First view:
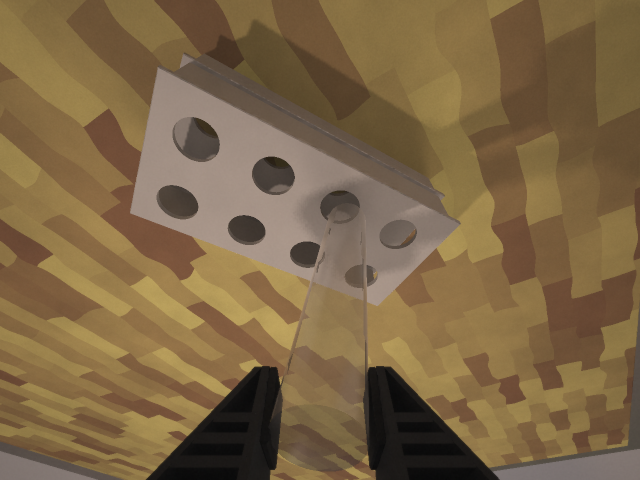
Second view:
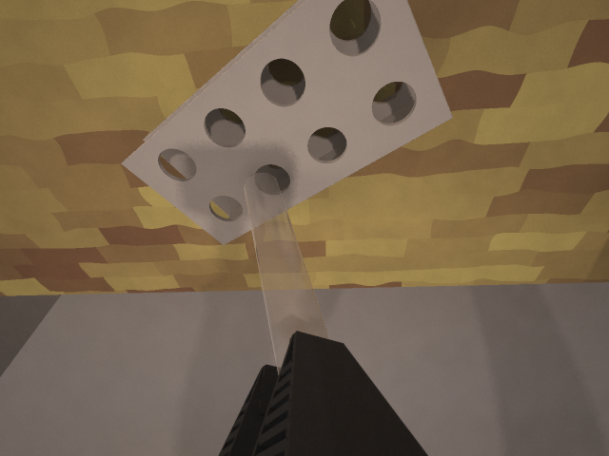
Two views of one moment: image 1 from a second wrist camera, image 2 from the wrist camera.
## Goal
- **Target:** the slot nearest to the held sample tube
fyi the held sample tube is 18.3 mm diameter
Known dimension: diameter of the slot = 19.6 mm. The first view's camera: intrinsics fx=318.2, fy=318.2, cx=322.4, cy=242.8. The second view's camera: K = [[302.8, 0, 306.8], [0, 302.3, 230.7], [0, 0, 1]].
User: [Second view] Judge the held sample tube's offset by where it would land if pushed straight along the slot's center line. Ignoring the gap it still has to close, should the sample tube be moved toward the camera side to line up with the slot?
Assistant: Yes
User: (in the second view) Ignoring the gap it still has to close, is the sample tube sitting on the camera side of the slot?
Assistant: No
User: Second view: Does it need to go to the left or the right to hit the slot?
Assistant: right
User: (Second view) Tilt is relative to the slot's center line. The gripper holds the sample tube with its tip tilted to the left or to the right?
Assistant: The tip is tilted to the left.
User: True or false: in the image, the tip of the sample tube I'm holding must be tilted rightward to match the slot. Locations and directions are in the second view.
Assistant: True
